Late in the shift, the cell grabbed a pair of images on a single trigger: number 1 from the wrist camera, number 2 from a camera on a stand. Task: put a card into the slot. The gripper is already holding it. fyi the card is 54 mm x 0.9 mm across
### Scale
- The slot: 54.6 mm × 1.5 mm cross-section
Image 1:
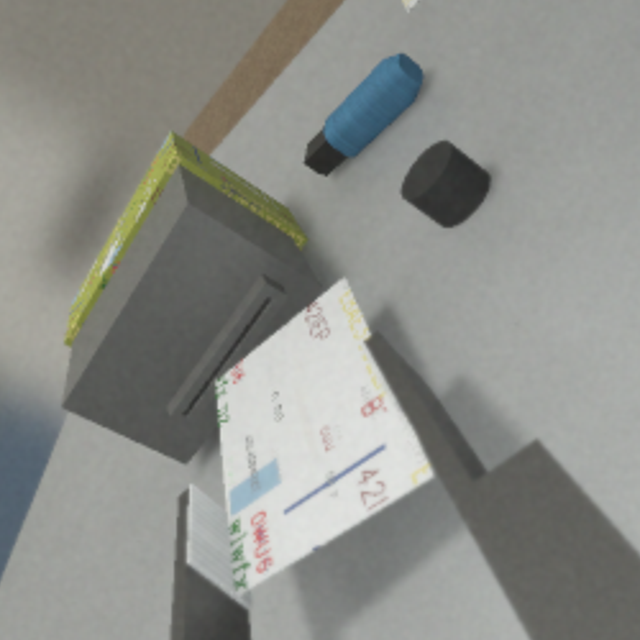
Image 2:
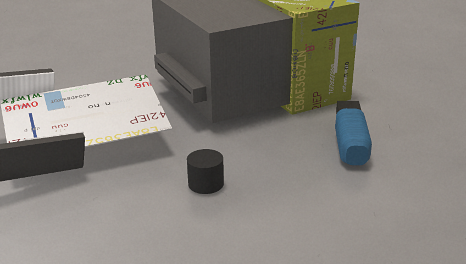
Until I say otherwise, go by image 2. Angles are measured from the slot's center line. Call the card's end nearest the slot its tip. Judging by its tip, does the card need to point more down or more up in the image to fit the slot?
up
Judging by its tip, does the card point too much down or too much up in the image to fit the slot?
down
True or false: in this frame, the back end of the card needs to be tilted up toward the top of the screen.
False
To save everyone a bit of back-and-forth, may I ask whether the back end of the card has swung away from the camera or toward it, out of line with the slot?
Away
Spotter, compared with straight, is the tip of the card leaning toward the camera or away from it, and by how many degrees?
Toward the camera, 6°
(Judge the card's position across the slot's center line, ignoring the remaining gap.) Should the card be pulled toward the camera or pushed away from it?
pushed
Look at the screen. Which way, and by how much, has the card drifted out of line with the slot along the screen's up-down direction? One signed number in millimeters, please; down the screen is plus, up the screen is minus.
+11.5 mm
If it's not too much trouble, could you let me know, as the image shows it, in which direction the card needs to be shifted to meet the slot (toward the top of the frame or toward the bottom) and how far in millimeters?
Toward the top of the frame, 11.5 mm
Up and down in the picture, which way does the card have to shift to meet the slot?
Up
